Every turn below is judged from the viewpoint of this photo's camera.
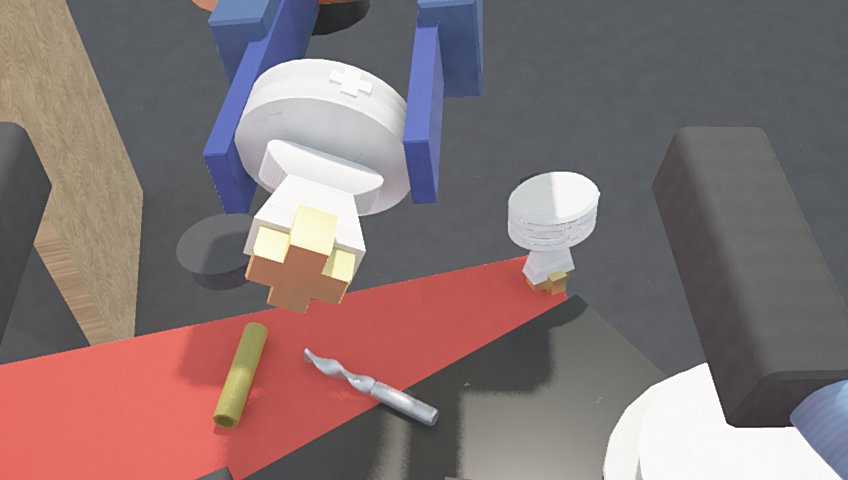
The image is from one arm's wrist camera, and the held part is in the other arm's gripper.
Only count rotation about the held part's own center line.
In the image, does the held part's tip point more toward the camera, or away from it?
toward
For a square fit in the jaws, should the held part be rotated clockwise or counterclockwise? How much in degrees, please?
counterclockwise, 27.6°
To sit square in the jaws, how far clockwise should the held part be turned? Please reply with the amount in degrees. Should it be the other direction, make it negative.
-27.6
